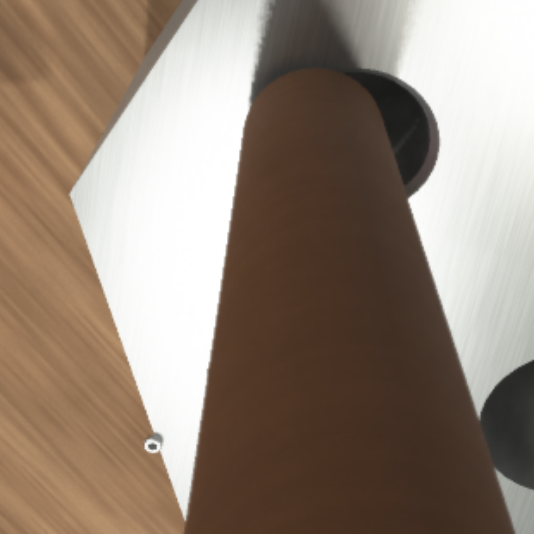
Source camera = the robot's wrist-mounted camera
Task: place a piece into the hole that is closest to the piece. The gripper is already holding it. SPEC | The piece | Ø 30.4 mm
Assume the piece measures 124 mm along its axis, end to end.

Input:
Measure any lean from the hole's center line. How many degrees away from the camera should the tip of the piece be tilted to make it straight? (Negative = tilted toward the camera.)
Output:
-11°
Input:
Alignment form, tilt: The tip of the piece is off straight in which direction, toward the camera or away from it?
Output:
The tip is off straight by 11° away from the camera.
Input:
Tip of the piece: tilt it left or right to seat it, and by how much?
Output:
Right by 5°
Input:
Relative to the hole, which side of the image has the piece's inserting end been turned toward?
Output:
Left
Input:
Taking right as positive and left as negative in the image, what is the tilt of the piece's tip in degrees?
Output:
-5°
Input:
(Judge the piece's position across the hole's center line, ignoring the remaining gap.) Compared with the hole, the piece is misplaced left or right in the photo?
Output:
Left
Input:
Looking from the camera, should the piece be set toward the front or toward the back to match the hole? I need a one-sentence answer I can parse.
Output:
It should be set toward the back.
